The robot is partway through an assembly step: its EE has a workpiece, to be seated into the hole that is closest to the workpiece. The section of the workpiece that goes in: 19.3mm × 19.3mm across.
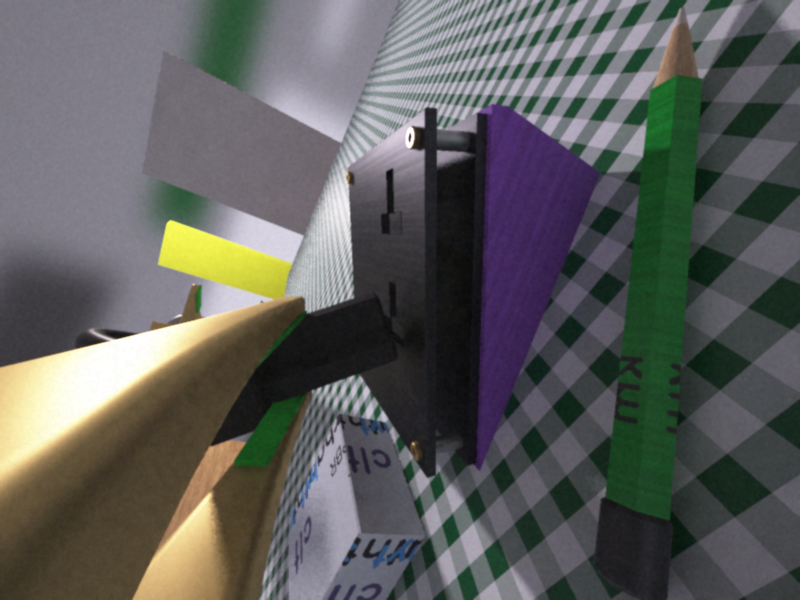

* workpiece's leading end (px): (385, 320)
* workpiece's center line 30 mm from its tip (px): (294, 351)
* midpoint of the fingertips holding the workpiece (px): (298, 347)
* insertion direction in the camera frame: [0.93, -0.09, 0.34]
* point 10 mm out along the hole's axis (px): (363, 314)
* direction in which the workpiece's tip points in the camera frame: [0.94, -0.31, 0.12]
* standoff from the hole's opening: 3.7 mm
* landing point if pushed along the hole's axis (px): (396, 319)
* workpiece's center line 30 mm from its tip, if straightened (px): (288, 332)
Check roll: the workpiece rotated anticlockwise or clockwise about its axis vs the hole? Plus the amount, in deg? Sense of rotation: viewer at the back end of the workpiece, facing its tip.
clockwise, 1.9°
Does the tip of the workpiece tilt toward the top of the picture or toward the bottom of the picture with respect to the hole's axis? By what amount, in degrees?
up, 12.1°
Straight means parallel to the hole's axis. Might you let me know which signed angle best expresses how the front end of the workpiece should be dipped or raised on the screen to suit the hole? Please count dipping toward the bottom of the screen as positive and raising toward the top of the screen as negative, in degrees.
+12.1°
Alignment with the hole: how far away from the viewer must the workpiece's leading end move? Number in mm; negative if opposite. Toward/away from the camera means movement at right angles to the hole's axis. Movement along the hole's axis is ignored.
2.8
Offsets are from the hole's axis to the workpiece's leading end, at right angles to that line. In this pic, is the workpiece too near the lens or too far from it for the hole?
Too near
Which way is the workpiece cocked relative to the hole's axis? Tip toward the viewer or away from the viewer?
toward
